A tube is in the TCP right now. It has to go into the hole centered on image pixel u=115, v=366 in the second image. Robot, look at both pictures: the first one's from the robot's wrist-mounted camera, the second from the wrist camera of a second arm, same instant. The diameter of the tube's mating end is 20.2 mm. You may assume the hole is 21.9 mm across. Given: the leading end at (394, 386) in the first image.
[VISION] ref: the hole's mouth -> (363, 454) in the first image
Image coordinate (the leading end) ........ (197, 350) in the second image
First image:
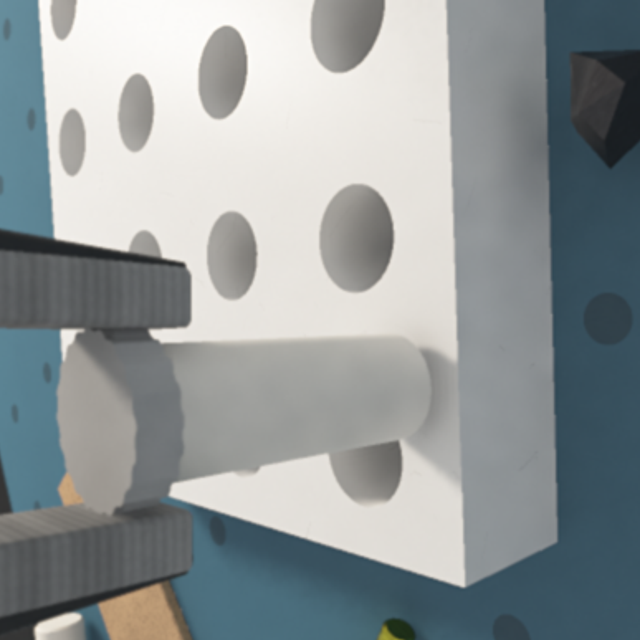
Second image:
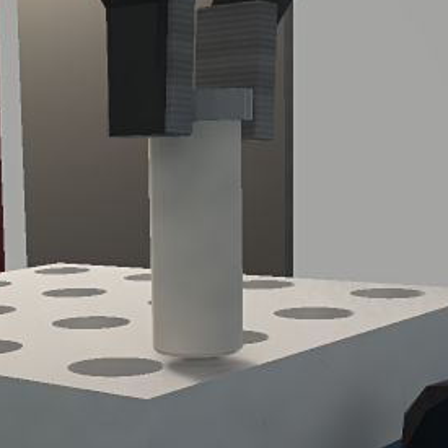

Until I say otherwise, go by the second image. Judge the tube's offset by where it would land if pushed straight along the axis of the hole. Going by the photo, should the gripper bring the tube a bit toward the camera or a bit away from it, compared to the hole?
A bit toward the camera, 5 mm.
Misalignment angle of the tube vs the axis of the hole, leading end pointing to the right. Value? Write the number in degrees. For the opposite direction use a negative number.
0.0
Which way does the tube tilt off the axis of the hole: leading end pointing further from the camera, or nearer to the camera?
Nearer
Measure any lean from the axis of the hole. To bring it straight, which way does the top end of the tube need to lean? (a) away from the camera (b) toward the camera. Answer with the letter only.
b
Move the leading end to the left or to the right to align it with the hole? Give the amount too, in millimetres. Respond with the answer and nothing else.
18 mm left
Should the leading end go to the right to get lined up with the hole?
No
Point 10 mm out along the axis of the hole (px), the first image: (326, 463)
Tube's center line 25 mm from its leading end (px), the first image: (289, 398)
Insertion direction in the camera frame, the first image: [0.70, -0.07, 0.71]
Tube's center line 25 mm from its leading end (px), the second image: (195, 241)
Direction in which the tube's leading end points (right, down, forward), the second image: [0.04, 0.99, 0.13]
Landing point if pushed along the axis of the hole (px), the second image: (197, 361)
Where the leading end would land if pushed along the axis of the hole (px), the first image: (403, 384)
